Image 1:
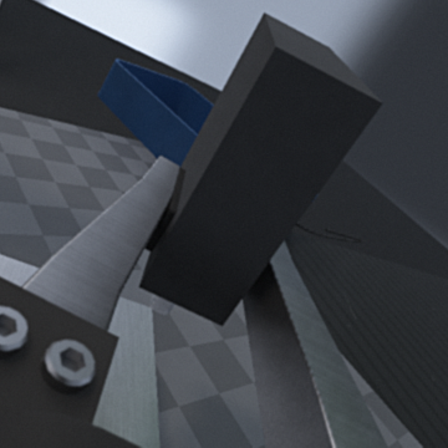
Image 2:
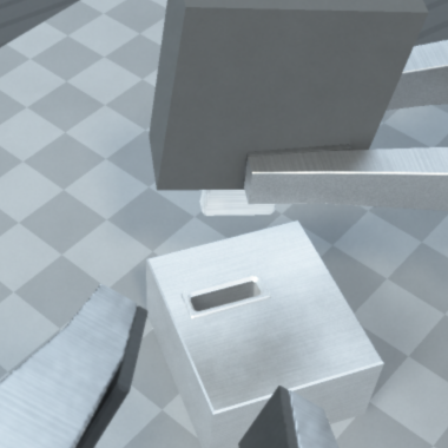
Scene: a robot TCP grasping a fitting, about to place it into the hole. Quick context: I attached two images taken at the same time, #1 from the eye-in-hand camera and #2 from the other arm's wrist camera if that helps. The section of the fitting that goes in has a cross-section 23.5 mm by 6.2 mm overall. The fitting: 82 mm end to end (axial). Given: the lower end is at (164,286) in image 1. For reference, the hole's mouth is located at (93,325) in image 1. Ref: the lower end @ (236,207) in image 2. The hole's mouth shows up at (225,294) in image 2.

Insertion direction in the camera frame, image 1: [-0.50, 0.81, 0.31]
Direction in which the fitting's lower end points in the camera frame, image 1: [-0.44, 0.80, 0.41]
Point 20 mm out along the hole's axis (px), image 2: (230,255)
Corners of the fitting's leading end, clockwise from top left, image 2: (200,201), (269,200), (272,214), (203,215)
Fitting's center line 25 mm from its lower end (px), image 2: (252,151)
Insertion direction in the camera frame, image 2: [0.00, 0.61, 0.79]
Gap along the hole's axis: 28.4 mm
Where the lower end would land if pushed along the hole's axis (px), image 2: (230,265)
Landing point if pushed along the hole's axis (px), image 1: (122,348)
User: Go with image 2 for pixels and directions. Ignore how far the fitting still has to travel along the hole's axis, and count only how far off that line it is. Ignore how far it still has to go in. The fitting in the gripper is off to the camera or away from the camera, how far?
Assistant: Away from the camera, 12.6 mm.
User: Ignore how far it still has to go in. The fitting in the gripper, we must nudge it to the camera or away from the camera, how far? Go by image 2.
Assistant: To the camera, 12.6 mm.
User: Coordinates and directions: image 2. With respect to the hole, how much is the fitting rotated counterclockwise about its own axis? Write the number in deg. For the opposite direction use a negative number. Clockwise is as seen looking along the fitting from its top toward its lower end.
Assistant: -12
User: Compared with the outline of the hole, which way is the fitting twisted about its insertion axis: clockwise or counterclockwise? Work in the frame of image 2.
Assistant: It's twisted clockwise.
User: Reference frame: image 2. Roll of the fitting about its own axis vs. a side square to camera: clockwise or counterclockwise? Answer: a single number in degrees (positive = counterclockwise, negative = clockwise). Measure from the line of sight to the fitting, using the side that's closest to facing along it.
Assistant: 21
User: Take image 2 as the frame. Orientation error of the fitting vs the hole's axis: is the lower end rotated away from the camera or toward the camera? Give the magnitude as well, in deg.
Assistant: 2° away
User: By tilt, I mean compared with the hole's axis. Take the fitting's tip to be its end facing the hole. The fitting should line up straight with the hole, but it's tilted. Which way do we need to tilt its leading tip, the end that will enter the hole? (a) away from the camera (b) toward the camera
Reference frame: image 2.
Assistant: b
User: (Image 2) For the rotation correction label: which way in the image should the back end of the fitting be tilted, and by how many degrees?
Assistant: Left, 6°
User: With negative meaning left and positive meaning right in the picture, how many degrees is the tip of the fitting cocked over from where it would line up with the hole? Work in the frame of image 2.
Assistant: -6°
